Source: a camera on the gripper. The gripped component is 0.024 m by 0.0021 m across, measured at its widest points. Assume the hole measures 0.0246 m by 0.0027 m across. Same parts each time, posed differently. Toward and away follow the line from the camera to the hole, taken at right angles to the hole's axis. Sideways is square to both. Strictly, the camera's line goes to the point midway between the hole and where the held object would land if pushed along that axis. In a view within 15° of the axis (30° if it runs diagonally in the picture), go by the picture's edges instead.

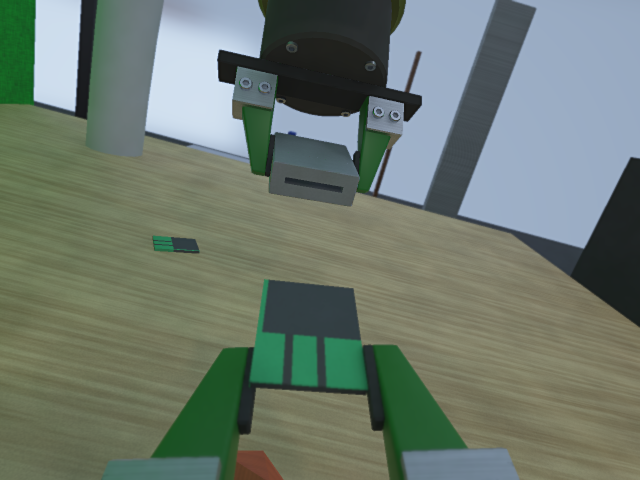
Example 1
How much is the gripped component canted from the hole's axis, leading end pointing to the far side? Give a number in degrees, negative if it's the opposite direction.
-2

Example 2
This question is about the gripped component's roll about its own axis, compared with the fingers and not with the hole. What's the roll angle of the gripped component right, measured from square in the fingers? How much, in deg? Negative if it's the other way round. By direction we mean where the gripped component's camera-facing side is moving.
8

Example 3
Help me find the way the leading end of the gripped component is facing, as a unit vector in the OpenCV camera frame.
[-0.04, -0.56, 0.83]

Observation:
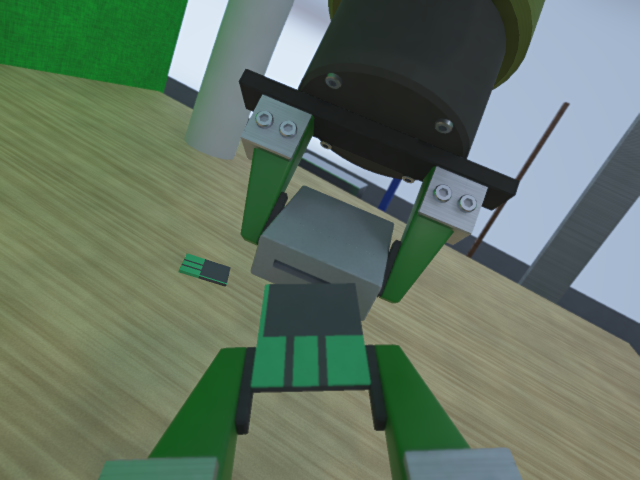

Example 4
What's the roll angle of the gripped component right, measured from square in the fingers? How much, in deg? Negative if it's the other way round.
0

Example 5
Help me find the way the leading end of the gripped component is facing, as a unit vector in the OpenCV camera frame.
[-0.04, -0.56, 0.83]

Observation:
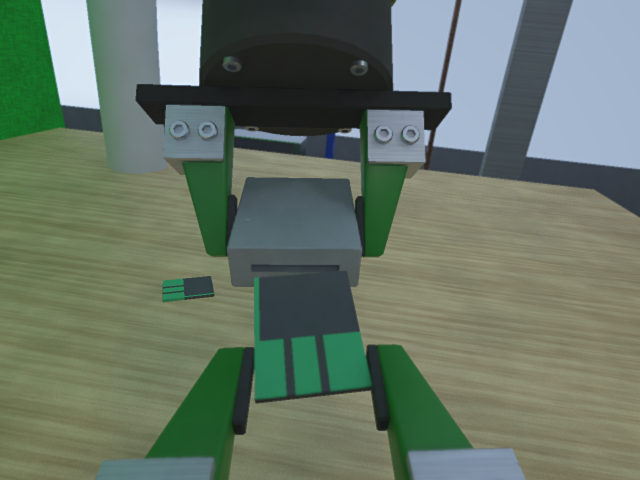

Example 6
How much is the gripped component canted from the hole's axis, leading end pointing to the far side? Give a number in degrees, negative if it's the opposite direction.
-9

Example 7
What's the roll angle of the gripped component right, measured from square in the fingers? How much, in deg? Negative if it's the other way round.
0

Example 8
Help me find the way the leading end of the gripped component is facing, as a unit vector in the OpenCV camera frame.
[-0.13, -0.70, 0.70]

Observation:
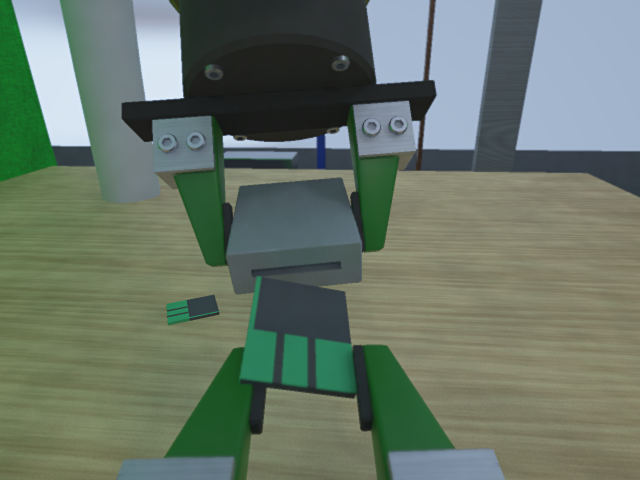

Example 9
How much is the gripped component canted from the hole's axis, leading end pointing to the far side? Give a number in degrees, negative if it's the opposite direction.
0

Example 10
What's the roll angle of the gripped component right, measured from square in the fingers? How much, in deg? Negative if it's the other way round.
14

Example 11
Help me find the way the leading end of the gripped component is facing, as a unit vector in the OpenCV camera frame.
[-0.04, -0.56, 0.83]

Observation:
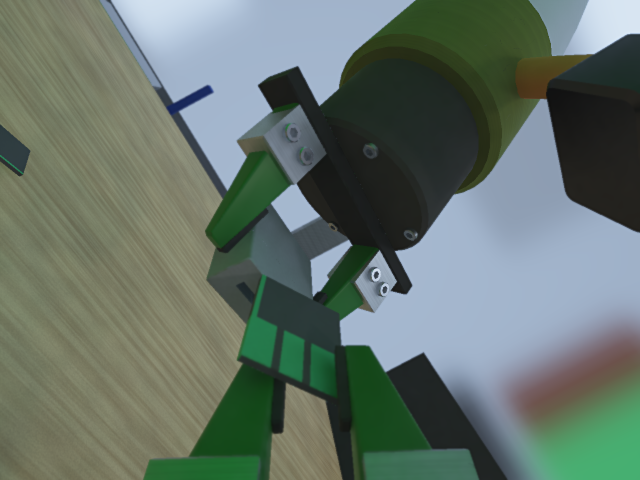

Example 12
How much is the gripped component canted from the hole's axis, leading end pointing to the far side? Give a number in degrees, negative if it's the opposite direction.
9

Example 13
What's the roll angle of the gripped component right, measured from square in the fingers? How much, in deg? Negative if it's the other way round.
31

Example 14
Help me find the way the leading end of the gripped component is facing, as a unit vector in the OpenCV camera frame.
[-0.02, -0.41, 0.91]

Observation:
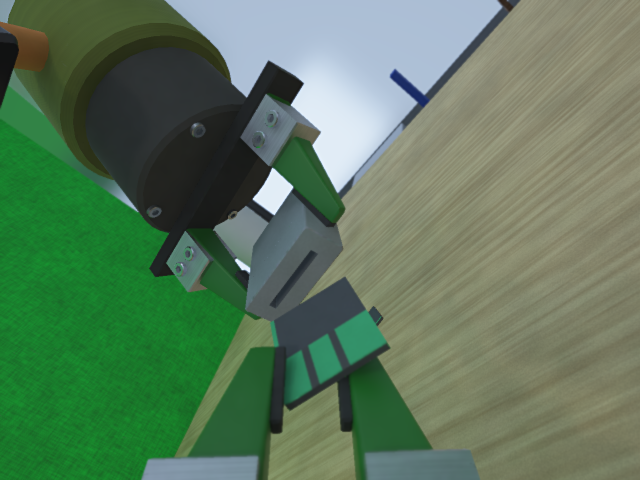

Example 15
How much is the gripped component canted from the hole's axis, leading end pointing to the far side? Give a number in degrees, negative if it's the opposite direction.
9

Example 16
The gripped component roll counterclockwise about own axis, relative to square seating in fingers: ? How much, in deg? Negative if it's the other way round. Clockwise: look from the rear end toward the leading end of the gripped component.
30

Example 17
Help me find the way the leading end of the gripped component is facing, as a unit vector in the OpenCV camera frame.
[-0.22, -0.34, 0.92]

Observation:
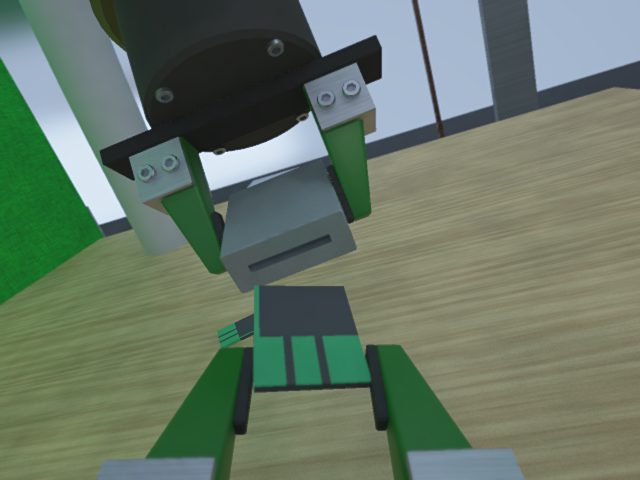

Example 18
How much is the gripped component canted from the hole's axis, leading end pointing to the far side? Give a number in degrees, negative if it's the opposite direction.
-1

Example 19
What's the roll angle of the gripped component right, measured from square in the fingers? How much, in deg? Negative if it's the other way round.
6

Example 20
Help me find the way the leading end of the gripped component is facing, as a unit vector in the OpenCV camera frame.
[-0.15, -0.53, 0.84]

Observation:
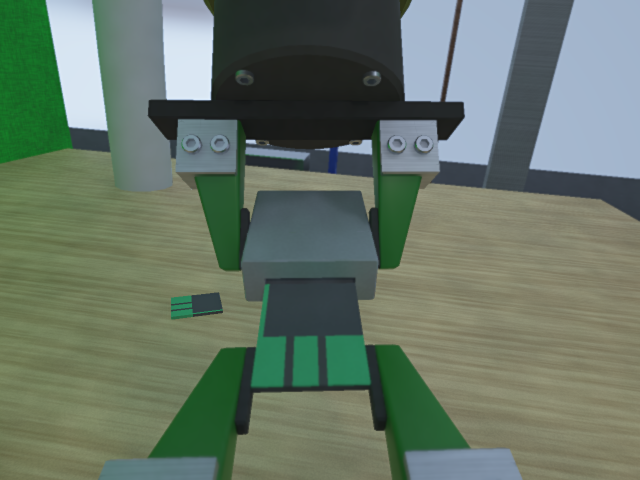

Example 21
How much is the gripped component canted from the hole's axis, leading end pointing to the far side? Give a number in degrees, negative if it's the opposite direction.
0

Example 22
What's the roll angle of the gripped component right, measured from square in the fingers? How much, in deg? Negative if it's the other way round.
0

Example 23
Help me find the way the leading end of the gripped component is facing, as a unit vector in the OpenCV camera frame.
[-0.04, -0.56, 0.83]
